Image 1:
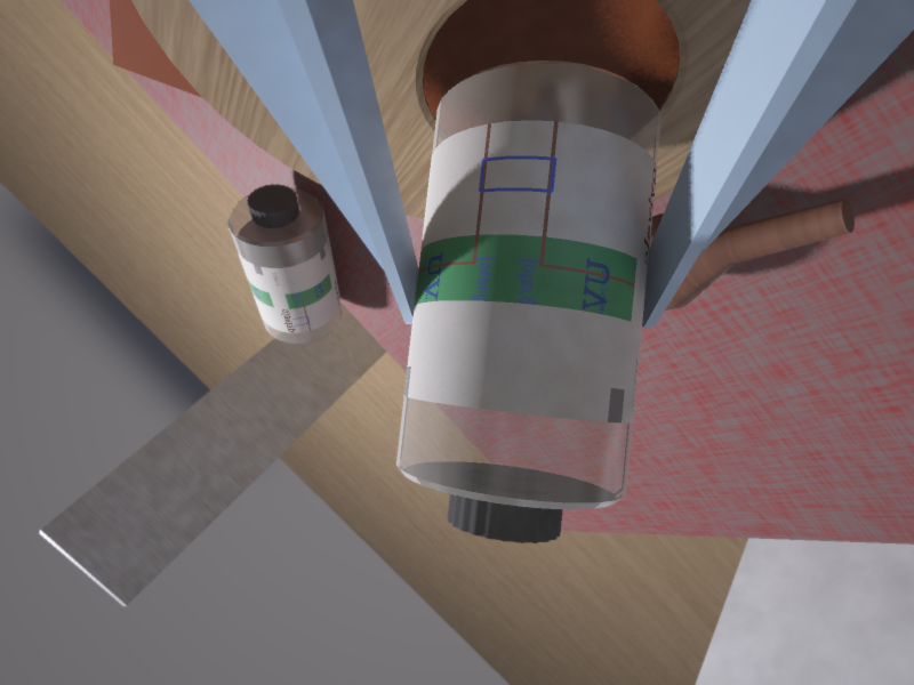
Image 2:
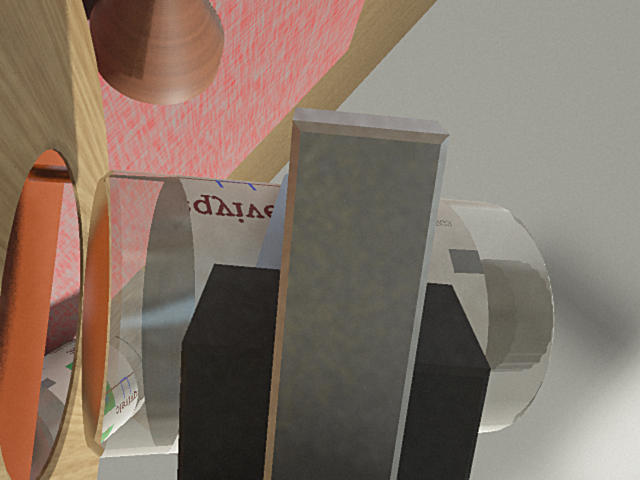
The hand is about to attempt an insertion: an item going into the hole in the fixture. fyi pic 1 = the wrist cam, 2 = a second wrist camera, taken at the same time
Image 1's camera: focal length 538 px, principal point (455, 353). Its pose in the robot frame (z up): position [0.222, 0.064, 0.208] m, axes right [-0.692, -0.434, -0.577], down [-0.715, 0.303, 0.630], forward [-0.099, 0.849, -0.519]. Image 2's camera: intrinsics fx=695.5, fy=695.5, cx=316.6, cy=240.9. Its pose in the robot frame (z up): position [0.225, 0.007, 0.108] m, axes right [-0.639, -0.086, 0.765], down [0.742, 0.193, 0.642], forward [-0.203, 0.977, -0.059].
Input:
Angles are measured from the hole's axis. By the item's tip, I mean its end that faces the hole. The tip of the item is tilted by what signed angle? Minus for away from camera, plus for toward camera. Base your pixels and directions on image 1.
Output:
+14°

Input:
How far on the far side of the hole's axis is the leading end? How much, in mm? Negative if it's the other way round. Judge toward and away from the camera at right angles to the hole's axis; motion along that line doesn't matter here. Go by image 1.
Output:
2.9

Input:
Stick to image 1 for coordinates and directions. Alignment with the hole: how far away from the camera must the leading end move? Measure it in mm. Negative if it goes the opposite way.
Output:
-2.9

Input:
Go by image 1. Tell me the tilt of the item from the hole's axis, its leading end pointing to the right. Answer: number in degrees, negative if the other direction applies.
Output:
6
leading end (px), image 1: (545, 121)
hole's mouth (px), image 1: (546, 92)
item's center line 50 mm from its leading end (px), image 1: (527, 293)
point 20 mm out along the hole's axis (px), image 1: (546, 150)
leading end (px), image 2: (93, 310)
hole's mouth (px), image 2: (53, 314)
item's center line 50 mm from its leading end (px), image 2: (303, 312)
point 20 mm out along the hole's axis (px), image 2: (148, 318)
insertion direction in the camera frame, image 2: [-0.99, -0.05, -0.13]
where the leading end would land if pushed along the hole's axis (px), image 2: (56, 308)
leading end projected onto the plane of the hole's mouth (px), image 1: (545, 99)

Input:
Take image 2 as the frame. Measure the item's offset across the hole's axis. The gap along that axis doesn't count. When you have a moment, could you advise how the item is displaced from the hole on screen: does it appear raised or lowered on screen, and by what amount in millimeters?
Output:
Raised, 1.3 mm
